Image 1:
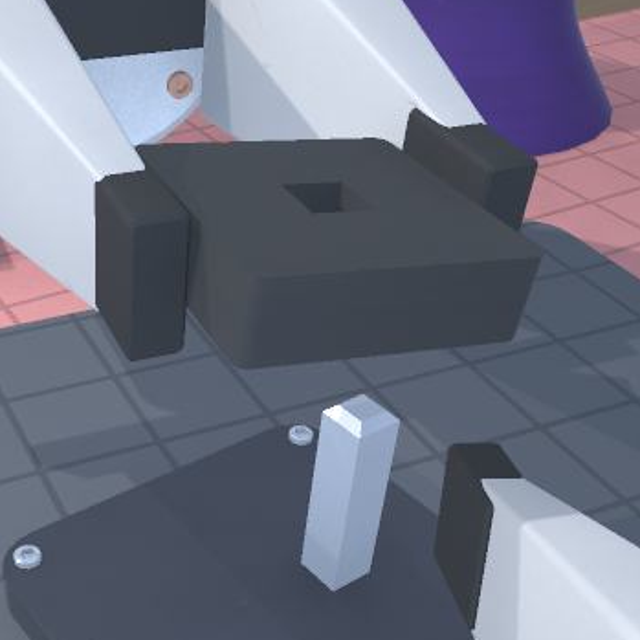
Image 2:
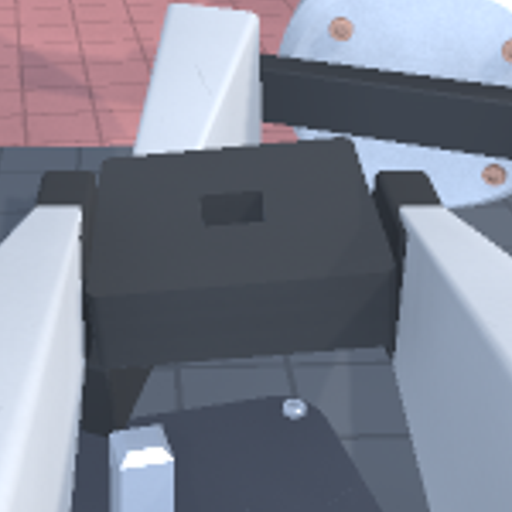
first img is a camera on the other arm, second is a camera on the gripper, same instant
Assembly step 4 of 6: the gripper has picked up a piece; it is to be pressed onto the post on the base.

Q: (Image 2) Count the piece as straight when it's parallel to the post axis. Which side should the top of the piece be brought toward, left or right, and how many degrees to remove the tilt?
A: Right, 6°
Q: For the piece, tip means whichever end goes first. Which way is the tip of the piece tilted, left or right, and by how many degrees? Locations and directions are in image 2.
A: Right, 6 degrees
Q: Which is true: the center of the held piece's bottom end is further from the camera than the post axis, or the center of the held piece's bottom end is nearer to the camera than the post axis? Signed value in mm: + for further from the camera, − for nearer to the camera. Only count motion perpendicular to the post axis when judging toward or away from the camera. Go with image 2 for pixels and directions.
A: 4
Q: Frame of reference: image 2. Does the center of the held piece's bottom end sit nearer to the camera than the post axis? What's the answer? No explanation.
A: no
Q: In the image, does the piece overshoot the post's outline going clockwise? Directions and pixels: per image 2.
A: Yes.
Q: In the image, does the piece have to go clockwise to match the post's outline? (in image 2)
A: No.
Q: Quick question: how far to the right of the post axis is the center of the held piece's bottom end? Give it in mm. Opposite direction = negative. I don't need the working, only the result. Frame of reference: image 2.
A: 13
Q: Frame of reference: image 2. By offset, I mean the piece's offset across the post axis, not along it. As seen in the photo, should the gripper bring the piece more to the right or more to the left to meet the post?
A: It should bring it more to the left.
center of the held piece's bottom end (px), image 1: (310, 281)
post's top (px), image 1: (362, 407)
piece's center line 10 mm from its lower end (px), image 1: (326, 202)
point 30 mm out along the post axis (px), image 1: (396, 211)
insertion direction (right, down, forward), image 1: [-0.01, 0.76, 0.64]
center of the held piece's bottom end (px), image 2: (238, 277)
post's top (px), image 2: (141, 438)
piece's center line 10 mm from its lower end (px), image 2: (232, 212)
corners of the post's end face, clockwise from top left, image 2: (121, 430), (153, 425), (161, 446), (128, 452)
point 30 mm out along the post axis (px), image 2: (139, 255)
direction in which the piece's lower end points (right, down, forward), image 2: [0.10, 0.87, 0.48]
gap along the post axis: 25 mm
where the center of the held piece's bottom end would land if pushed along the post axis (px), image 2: (231, 422)
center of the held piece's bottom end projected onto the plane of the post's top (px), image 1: (290, 441)
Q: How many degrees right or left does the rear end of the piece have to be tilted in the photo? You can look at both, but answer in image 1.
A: 5° left.
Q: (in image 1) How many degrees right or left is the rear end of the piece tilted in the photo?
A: 5° right.
